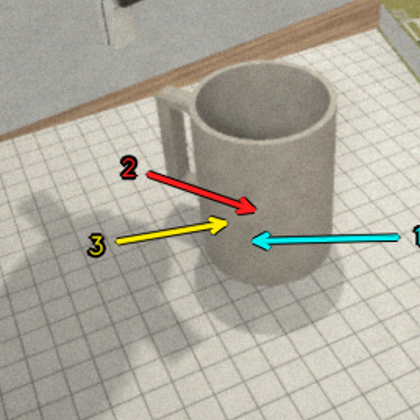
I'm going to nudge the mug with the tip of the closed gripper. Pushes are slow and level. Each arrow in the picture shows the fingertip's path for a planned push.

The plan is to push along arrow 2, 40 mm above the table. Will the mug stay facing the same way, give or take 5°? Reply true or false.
false

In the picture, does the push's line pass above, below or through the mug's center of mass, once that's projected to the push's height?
Below it

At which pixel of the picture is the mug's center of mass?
(255, 178)

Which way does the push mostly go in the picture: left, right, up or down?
right
